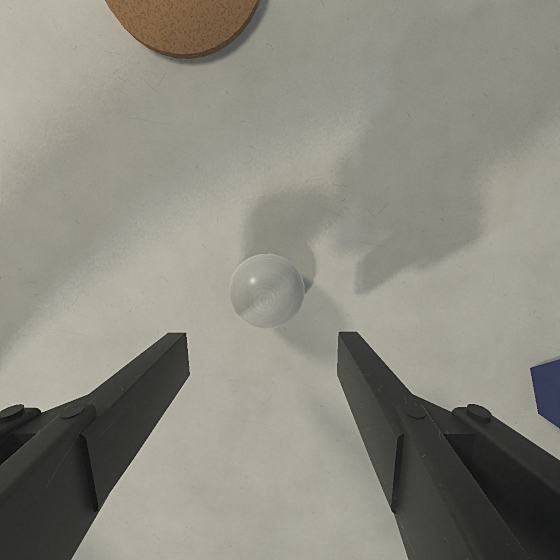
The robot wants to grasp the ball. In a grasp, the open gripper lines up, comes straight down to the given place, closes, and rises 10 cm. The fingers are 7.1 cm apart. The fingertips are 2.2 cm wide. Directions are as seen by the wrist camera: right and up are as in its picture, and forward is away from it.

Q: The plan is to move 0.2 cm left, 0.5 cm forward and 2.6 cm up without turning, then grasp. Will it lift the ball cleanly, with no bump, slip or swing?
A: No
